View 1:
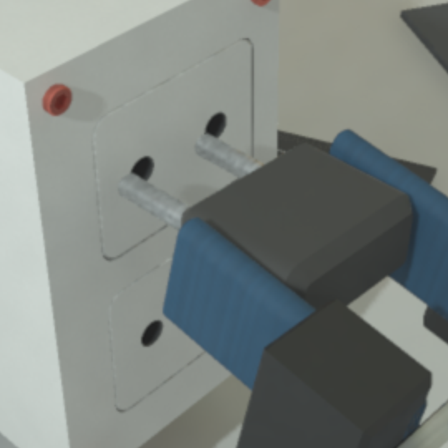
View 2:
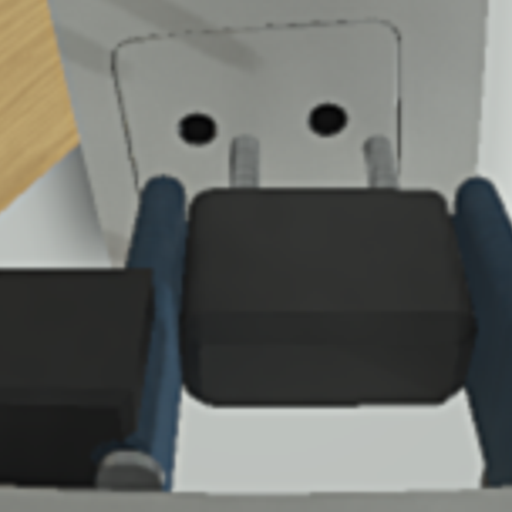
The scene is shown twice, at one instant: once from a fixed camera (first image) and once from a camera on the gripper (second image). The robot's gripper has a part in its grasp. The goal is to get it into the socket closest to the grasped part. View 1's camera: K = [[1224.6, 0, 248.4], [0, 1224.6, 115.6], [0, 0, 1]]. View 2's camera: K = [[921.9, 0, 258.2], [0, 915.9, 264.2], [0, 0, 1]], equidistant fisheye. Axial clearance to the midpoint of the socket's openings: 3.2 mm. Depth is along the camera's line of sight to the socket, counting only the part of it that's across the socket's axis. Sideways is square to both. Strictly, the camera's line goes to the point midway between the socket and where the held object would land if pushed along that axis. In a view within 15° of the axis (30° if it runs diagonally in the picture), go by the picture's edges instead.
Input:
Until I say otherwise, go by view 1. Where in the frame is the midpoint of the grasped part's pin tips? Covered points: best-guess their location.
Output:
[164, 163]
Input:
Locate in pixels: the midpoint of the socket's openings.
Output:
[179, 148]
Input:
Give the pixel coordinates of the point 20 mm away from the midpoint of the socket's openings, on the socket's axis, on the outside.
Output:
[259, 194]
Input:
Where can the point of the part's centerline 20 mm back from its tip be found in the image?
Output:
[247, 210]
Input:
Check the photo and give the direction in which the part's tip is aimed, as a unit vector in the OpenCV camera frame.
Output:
[-0.74, -0.38, 0.55]
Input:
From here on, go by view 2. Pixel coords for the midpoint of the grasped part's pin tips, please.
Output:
[311, 145]
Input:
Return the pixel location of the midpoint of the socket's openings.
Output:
[262, 124]
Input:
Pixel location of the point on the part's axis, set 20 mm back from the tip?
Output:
[318, 235]
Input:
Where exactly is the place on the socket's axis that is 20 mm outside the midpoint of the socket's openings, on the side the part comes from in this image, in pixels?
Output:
[264, 210]
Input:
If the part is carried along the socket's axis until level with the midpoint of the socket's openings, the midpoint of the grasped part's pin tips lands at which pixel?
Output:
[310, 132]
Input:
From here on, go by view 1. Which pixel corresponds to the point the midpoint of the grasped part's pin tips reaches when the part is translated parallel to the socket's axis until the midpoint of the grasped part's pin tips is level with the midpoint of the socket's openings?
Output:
[152, 155]
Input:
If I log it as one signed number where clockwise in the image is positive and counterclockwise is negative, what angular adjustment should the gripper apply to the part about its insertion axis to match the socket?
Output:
-5°
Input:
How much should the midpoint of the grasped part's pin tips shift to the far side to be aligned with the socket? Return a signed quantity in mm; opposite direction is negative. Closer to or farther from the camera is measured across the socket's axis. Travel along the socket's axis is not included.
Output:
+6.2
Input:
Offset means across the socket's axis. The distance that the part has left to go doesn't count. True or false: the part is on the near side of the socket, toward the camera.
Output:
True
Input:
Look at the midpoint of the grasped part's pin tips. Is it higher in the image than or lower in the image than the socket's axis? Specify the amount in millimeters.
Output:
3.7 mm lower
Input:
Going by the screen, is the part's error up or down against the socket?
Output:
The error is down on the screen.
